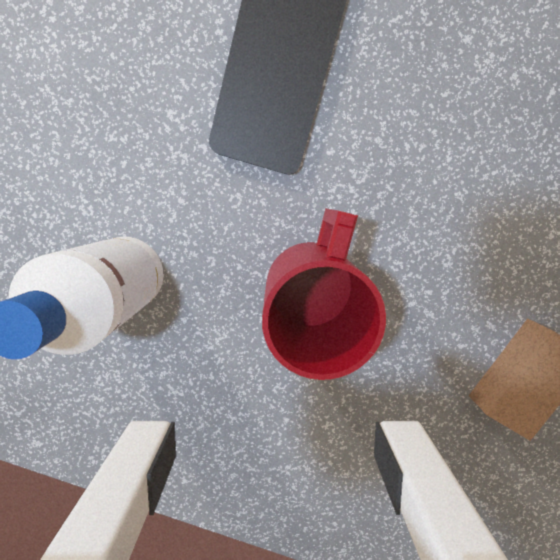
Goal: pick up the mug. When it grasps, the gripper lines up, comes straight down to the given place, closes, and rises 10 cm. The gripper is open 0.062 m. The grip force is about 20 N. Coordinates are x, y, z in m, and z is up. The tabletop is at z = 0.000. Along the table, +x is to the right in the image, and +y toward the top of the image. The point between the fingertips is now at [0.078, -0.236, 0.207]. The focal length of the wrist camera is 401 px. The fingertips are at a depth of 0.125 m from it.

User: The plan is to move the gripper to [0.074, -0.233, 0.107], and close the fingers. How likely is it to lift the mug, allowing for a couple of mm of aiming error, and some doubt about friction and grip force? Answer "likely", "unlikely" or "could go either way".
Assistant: unlikely
